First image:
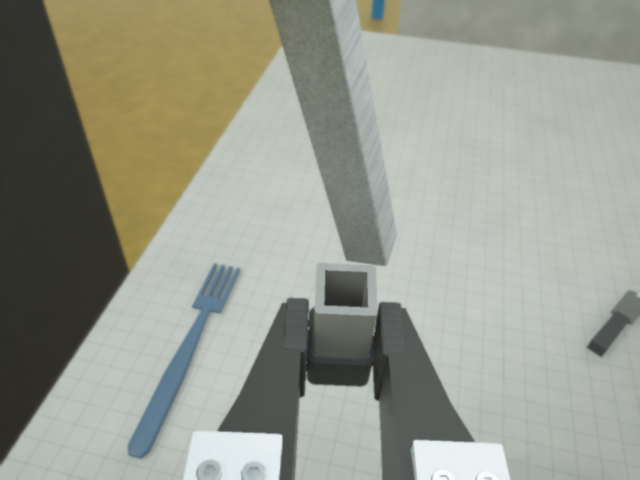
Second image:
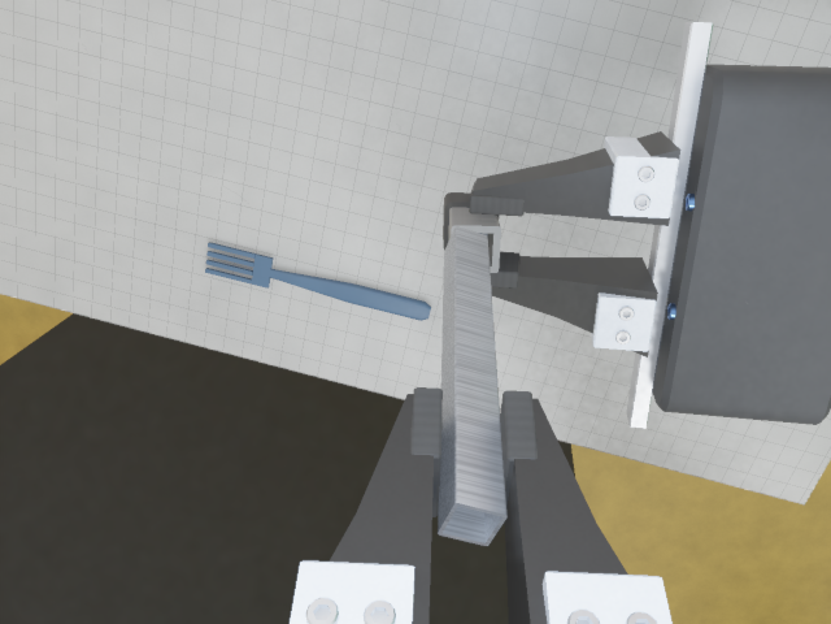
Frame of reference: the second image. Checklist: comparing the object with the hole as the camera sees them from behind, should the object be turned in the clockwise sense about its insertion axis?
No
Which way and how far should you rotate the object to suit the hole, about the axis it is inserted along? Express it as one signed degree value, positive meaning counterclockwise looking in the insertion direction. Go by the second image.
+17.7°
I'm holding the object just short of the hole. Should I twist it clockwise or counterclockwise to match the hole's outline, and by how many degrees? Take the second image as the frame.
Counterclockwise, 17.7 degrees.
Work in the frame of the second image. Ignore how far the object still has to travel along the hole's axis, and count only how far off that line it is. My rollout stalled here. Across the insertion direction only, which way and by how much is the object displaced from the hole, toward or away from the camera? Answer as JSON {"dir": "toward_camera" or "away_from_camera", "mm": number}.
{"dir": "toward_camera", "mm": 5.8}
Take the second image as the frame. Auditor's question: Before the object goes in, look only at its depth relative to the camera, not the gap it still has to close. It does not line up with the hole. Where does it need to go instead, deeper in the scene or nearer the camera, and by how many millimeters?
Deeper in the scene, 5.8 mm
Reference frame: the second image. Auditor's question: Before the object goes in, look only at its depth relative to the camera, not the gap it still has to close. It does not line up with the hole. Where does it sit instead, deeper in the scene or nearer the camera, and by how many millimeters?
Nearer the camera, 5.8 mm
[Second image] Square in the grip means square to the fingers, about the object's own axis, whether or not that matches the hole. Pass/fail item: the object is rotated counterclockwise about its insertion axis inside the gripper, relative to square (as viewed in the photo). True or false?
False
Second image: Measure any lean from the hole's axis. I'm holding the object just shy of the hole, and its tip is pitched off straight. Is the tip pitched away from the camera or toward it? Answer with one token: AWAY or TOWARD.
TOWARD
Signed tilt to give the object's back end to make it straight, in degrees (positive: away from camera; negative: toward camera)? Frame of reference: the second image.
-13.9°
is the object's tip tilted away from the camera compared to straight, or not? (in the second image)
no
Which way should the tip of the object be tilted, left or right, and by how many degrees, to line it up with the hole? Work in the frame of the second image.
Left, 4.6 degrees
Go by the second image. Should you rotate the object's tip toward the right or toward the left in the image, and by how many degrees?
Toward the left, 4.6°
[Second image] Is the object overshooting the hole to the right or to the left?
left
